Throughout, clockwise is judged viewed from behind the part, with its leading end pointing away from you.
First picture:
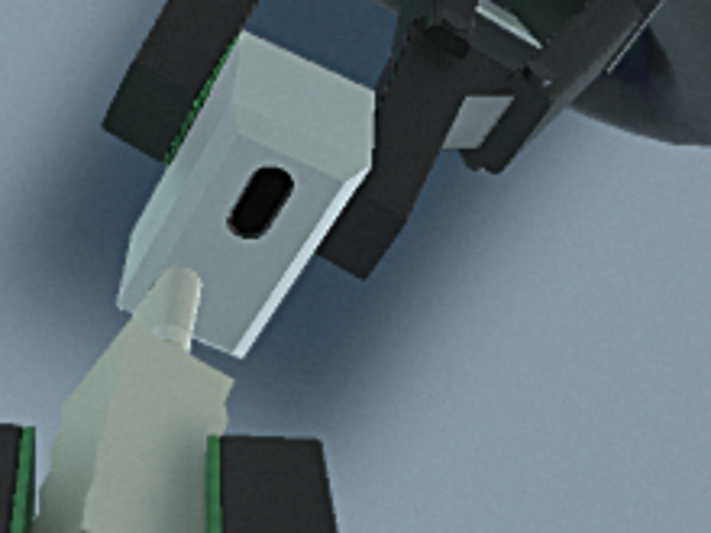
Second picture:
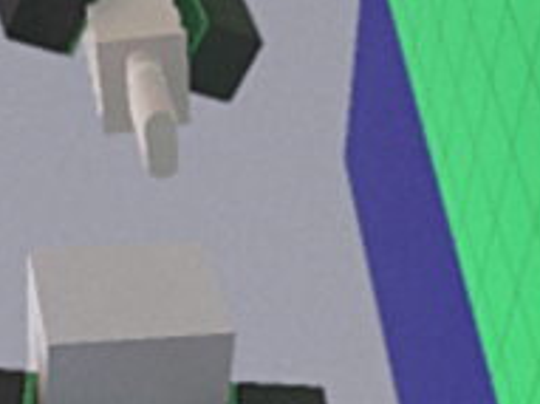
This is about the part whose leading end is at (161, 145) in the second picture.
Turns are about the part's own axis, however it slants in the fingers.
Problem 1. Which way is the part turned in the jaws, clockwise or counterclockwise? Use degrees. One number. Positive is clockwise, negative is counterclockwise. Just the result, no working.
+28
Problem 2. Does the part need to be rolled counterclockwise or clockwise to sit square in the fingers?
counterclockwise
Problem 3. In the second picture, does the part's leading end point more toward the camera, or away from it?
toward
